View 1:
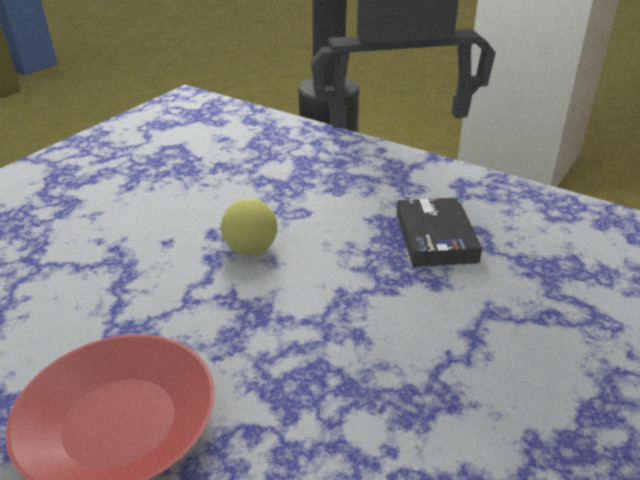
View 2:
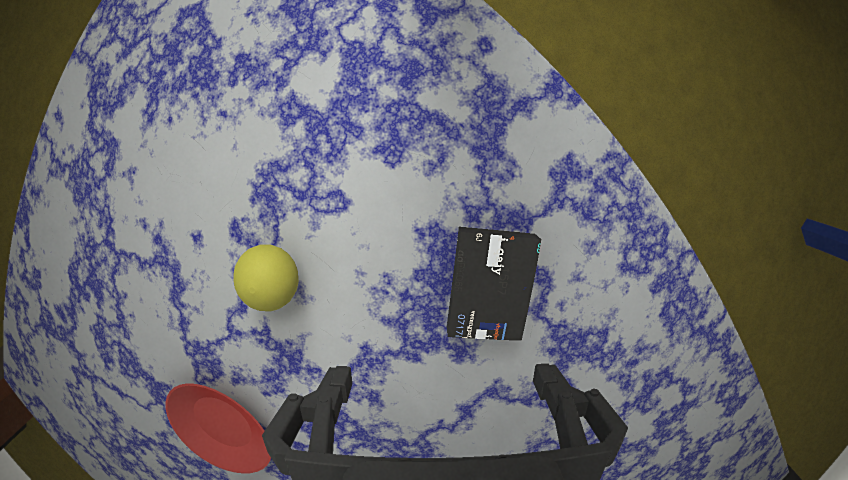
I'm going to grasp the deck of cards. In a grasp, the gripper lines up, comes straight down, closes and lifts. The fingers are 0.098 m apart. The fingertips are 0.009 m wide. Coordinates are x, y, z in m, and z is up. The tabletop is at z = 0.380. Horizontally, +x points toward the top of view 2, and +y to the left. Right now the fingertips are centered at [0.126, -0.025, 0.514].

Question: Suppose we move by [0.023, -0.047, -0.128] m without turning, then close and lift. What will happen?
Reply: It's held firmly, and lifts cleanly.

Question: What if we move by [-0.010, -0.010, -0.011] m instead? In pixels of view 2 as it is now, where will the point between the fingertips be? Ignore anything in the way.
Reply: [459, 378]
